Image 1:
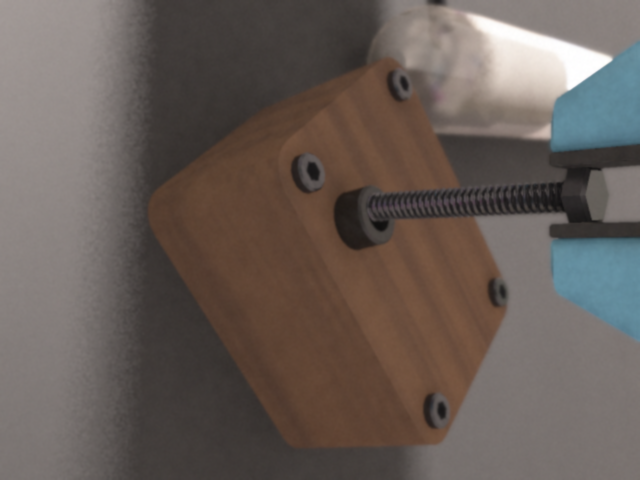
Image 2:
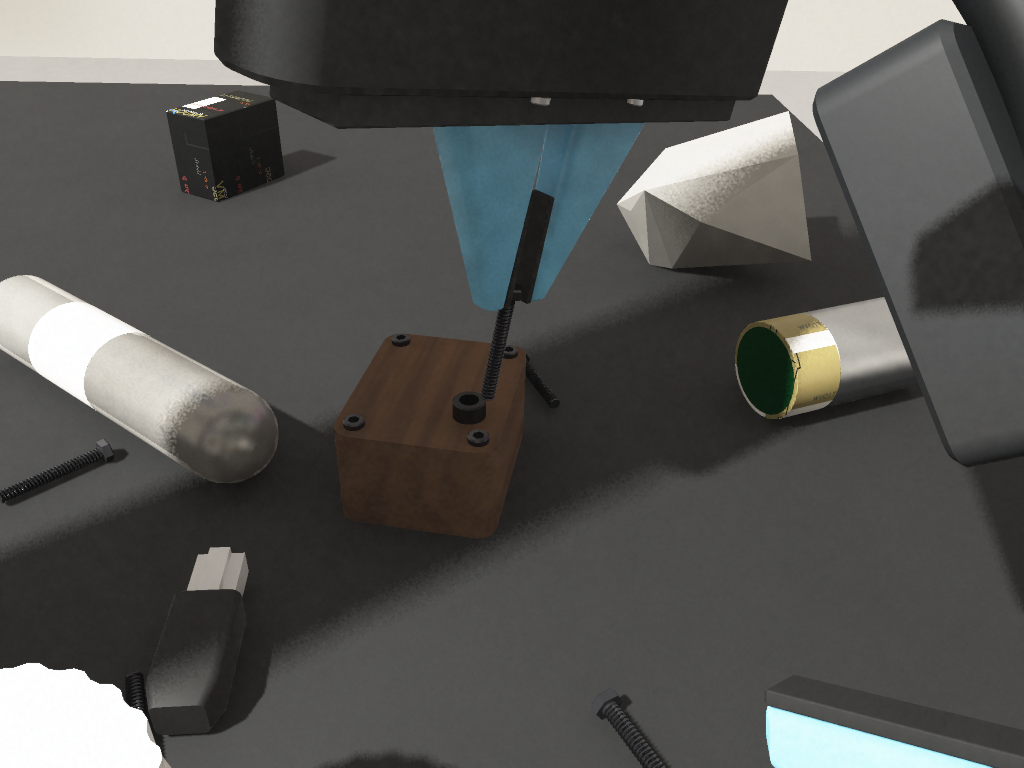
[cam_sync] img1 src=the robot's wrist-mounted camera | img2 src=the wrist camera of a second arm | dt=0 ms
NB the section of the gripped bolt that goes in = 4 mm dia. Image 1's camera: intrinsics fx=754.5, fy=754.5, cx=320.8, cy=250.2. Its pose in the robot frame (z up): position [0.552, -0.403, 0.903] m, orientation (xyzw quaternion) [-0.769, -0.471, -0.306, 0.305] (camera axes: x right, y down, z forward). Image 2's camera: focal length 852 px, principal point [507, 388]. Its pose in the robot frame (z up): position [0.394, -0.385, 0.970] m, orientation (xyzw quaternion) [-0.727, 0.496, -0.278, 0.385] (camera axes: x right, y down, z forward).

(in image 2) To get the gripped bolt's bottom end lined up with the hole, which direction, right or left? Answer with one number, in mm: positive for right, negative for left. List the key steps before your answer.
Tip at [487, 397], hole at [469, 399]
Gap along the axis ≈ 4.0 mm
Pushed straight in, it lands at [486, 409]
Its miss has a component of 17.8 px right
Scale that way ≈ 3.71 px/mm
Offset = 17.8 / 3.71 = 4.8 mm
Final answer: -4.8
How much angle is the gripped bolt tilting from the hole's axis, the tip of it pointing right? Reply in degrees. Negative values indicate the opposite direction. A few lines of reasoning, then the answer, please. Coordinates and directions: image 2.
Tip at [487, 397]
20 mm back along its center line: [501, 329]
If it were straight, that would be at [487, 331]
The difference has a component of 13.9 px right
At about 3.95 px/mm, that's 13.9 / 3.95 = 3.5 mm
Its rear end leans asin(3.5 / 20) = 10° that way, so its tip points left
Final answer: -10
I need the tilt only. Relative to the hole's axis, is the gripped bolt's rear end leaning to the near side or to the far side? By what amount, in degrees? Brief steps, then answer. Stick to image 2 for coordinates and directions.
If it were straight, the gripped bolt would be seen about 56° from end-on
It's seen about 61° from end-on
Its rear end leans 61 - 56 = 5° to the far side, so its tip points to the near side
Final answer: Far side, 5°
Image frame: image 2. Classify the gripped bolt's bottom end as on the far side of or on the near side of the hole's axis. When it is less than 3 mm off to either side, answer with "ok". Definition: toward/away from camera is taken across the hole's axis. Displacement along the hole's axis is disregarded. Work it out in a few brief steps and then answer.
Image 2: tip at [487, 397], hole at [469, 399]
Image 1: tip at [374, 206], hole at [378, 214]
Let g be the gap along the axis, d the offset away from image 2's camera, and s the offset to the right in image 2
s ≈ 4.8 mm
In image 2 it looks 0.7 mm out along the axis: 0.83 g + 0.56 d - 0.01 s = 0.7
In image 1 it looks -1.2 mm across the axis (down is positive): 0.83 d + 0.56 s = -1.2
Solving: g = 4.1 mm, d = -4.7 mm
Final answer: Near side
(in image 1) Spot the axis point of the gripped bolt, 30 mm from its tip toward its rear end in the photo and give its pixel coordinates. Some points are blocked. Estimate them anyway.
[579, 196]
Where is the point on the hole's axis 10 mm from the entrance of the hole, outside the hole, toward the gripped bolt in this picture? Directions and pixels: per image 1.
[435, 199]
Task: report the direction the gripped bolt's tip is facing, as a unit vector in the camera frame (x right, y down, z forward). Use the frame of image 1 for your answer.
[-0.73, 0.00, 0.69]
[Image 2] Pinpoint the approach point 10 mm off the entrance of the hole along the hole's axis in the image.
[469, 368]
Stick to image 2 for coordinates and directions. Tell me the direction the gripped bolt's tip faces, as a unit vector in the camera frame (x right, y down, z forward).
[-0.20, 0.86, 0.46]
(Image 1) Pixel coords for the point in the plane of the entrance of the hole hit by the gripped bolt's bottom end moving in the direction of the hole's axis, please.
[351, 212]
